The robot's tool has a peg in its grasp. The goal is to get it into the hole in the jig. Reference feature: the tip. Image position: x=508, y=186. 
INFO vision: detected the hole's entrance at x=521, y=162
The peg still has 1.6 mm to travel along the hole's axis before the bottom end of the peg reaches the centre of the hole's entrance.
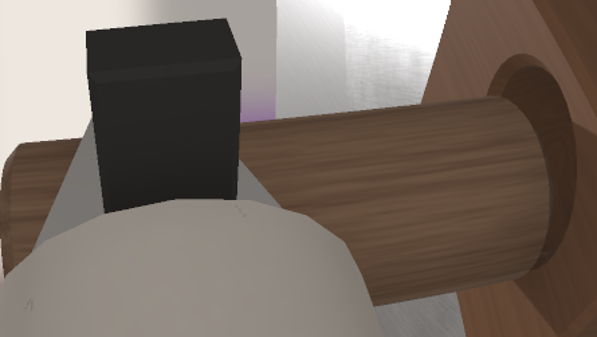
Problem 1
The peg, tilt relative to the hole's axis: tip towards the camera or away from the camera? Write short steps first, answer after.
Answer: If it were straight, the peg would be seen about 63° from end-on
It's seen about 59° from end-on
Its tail end leans 63 - 59 = 4° towards the camera, so its tip points away from the camera
Answer: Away
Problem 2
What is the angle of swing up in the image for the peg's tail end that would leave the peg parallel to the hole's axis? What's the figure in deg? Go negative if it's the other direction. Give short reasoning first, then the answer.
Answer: Tip at x=508, y=186
50 mm back along its center line: x=232, y=225
If it were straight, that would be at x=229, y=201
The difference has a component of 22.6 px down in the image
At about 6.24 px/mm, that's 22.6 / 6.24 = 3.6 mm
Its tail end leans asin(3.6 / 50) = 4° that way, so its tip points up in the image
Answer: 4
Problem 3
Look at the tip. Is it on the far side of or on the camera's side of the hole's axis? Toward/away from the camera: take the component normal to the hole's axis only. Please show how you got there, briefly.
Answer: Tip at x=508, y=186, hole at x=521, y=162
Gap along the axis ≈ 1.6 mm
Pushed straight in, it lands at x=516, y=186
Its miss has a component of 6.6 px away from the camera
Scale that way ≈ 2.58 px/mm
Offset = 6.6 / 2.58 = 2.6 mm
Answer: Far side
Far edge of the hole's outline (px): x=483, y=166
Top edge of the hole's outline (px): x=514, y=67
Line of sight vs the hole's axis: 62°
